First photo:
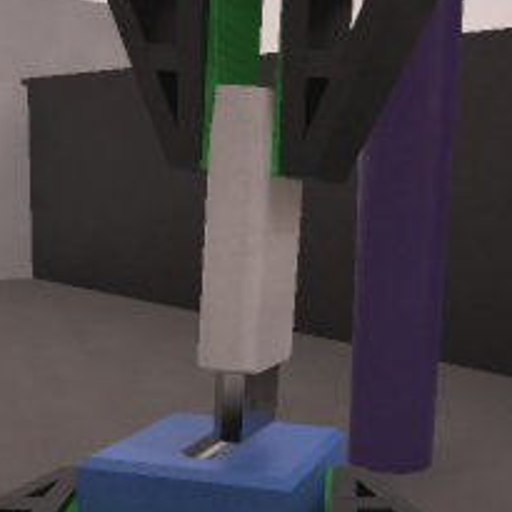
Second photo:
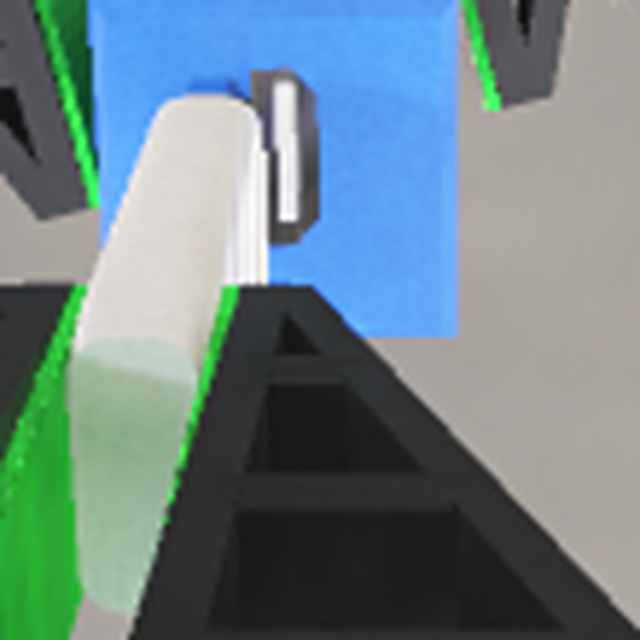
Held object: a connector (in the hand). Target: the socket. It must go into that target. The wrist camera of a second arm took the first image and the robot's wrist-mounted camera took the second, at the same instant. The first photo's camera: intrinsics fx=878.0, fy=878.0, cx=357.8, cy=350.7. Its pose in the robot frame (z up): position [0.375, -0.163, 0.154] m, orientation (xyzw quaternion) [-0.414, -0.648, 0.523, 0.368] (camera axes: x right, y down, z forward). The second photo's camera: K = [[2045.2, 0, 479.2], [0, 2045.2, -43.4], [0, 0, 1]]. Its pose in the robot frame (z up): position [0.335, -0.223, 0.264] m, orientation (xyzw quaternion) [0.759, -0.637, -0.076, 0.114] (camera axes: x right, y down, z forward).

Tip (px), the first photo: (242, 430)
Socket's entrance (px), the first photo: (213, 443)
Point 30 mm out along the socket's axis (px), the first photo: (218, 215)
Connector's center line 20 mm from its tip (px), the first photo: (252, 278)
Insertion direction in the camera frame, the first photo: [-0.05, 0.99, 0.16]
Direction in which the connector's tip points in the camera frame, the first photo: [-0.08, 0.99, 0.15]
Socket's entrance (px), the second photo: (286, 158)
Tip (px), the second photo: (226, 164)
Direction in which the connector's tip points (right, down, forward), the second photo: [0.00, -0.31, 0.95]
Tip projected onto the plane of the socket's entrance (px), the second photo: (229, 152)
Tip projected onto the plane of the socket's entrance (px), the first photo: (242, 447)
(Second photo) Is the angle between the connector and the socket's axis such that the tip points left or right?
Right
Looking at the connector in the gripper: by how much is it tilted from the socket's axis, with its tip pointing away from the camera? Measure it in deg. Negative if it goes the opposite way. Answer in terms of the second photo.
-1.0
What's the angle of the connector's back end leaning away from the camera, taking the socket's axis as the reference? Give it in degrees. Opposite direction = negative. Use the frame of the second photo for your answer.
1.0
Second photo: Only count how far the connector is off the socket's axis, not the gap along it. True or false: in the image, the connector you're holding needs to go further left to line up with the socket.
False
